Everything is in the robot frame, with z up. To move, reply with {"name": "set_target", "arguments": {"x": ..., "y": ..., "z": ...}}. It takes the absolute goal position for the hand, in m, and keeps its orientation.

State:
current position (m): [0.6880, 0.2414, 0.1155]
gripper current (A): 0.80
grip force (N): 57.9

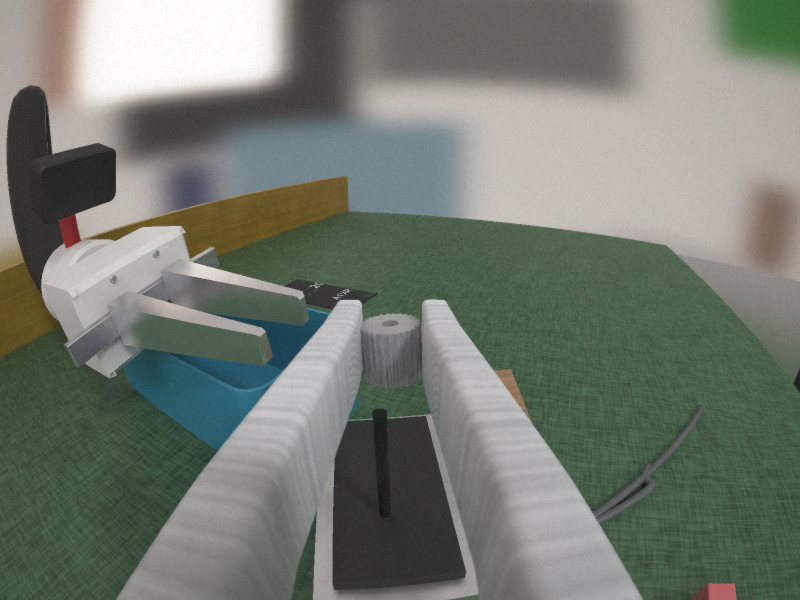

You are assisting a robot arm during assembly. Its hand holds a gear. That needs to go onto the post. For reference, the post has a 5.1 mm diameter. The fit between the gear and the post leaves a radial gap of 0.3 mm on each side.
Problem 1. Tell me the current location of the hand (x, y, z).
[0.6880, 0.2414, 0.1155]
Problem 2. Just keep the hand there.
{"name": "set_target", "arguments": {"x": 0.6880, "y": 0.2414, "z": 0.1155}}
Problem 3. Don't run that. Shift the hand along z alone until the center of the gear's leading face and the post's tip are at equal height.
{"name": "set_target", "arguments": {"x": 0.6880, "y": 0.2414, "z": 0.1060}}
